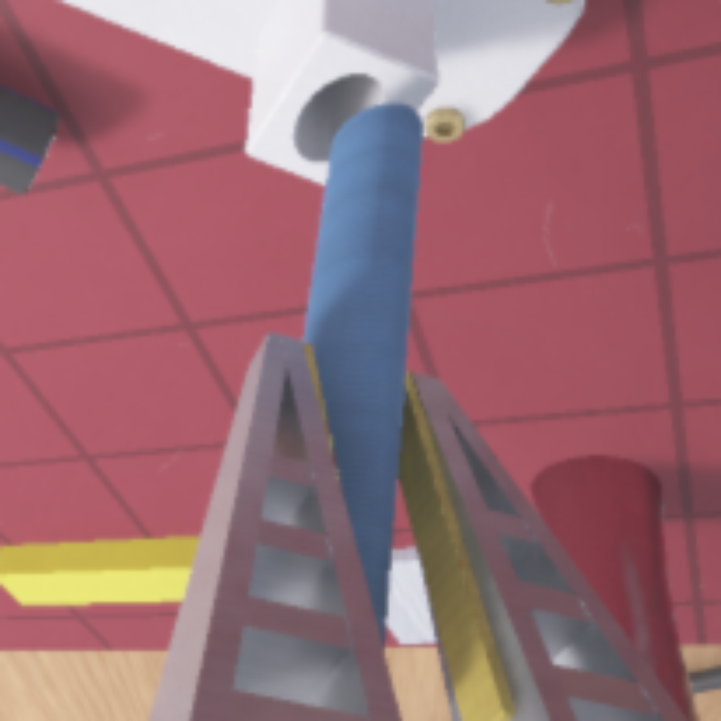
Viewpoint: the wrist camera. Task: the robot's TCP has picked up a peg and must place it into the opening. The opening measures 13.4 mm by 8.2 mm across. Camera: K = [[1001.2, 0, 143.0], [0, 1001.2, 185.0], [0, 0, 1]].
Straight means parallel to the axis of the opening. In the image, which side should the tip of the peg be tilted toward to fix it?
Left

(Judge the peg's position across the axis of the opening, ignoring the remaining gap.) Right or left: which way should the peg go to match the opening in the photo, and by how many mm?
Left, 3.8 mm

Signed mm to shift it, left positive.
3.8 mm

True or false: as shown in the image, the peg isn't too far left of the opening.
True

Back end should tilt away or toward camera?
toward
